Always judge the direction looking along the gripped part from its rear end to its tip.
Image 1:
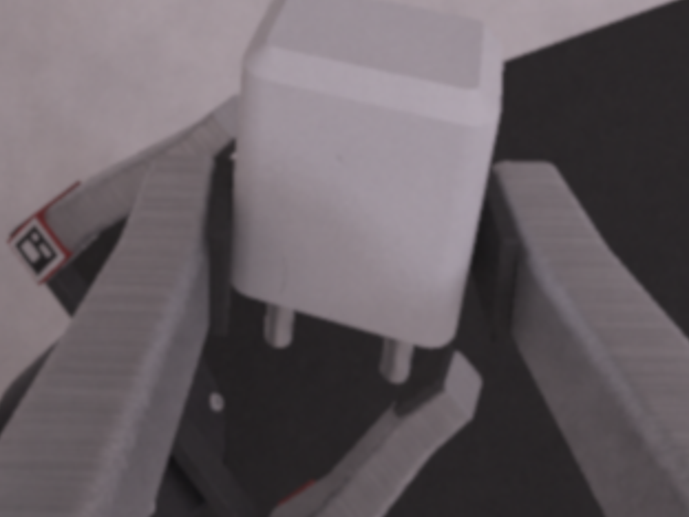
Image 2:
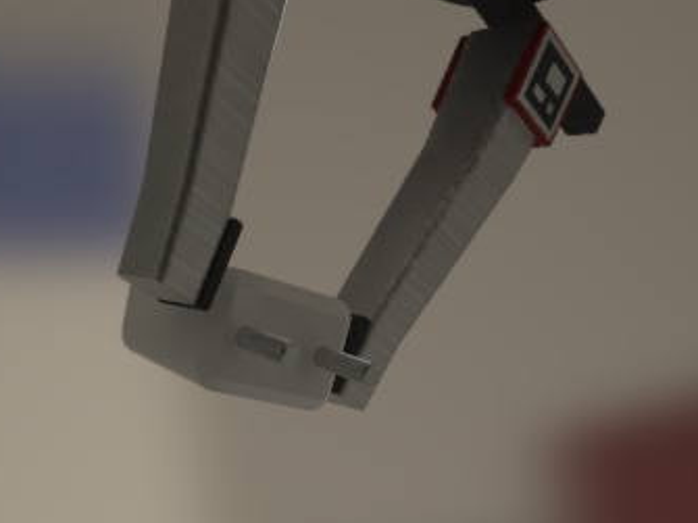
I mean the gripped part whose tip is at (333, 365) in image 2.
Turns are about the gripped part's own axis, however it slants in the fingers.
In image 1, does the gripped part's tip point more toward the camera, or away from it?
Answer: Away

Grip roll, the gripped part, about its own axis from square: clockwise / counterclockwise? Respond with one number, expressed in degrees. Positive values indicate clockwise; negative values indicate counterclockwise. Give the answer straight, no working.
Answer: 15
